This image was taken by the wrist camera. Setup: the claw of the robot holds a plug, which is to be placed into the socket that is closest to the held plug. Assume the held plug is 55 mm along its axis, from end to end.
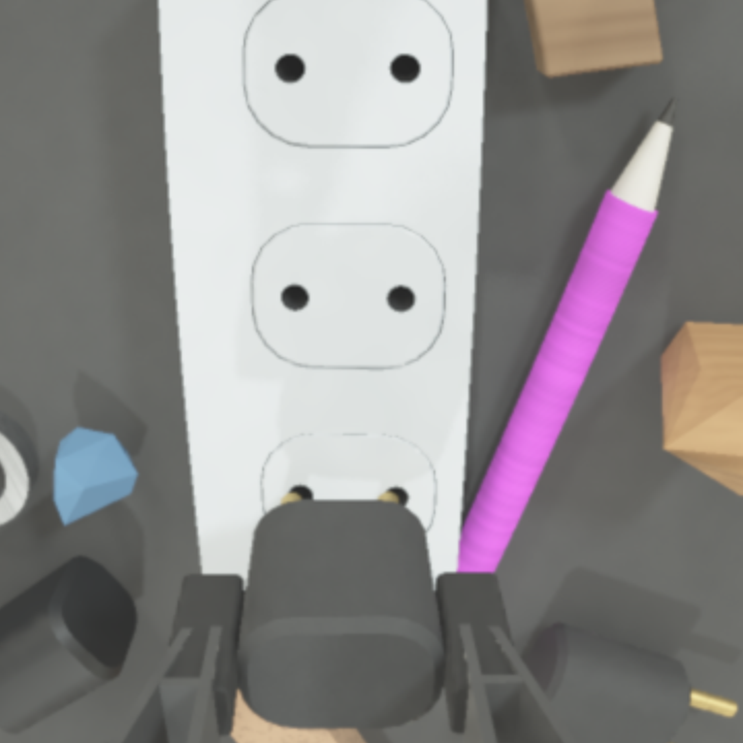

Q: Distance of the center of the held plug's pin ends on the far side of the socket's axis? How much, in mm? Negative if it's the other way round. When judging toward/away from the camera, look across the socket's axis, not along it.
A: 0.7

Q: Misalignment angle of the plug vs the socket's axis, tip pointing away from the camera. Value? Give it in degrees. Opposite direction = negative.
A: 0.8

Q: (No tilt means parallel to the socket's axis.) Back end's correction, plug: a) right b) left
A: b

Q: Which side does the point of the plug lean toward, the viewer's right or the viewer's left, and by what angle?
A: The viewer's left, 3.3°

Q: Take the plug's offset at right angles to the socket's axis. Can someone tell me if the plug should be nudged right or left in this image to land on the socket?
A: It should be nudged right.

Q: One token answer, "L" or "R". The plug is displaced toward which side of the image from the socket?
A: L

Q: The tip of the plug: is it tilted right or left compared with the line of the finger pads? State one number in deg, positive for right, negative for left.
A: 0.0

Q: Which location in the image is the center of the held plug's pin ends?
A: [339, 500]

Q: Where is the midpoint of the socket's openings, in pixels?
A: [348, 496]

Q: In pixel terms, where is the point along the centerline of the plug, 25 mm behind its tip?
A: [339, 571]

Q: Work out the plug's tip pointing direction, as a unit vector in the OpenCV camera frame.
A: [-0.02, -0.56, 0.83]

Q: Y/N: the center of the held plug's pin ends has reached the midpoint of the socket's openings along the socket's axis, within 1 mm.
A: Yes

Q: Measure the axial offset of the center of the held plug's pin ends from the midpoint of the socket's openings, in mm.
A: 0.8

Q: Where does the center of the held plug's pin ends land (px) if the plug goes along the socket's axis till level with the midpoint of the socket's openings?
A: [339, 498]

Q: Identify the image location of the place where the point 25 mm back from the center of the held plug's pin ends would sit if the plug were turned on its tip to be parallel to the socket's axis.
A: [331, 572]

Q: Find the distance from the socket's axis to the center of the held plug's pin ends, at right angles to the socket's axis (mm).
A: 1.8
